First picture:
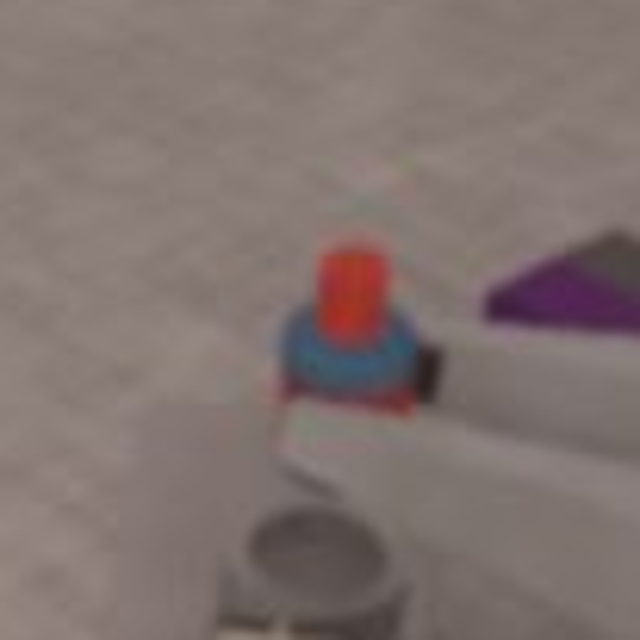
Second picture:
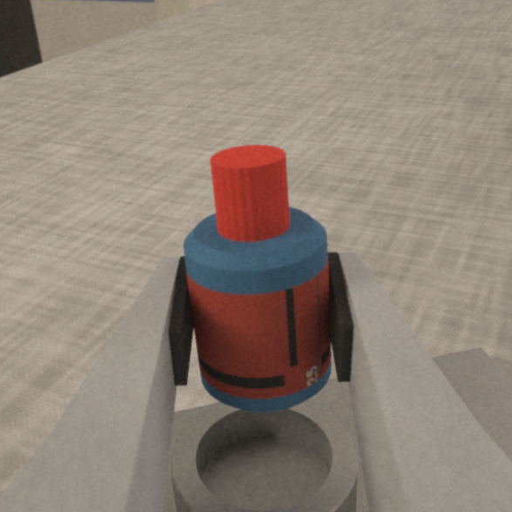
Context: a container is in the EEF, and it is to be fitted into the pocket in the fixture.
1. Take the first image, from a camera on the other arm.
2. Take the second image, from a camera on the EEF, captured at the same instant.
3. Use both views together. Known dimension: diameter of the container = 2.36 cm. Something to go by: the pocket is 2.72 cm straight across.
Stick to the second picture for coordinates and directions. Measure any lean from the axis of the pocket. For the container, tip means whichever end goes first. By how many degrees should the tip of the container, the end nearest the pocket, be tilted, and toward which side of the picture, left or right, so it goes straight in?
2° to the left
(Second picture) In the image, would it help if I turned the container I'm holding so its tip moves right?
No
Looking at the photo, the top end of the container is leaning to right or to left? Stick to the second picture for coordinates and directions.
left
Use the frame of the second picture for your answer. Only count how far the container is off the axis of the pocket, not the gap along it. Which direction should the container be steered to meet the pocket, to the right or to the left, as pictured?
It should be steered to the left.
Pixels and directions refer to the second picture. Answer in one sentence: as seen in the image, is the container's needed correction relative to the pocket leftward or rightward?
Its needed correction is leftward.
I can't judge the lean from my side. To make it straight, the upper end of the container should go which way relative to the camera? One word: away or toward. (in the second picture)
toward
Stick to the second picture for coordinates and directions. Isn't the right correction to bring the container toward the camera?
No
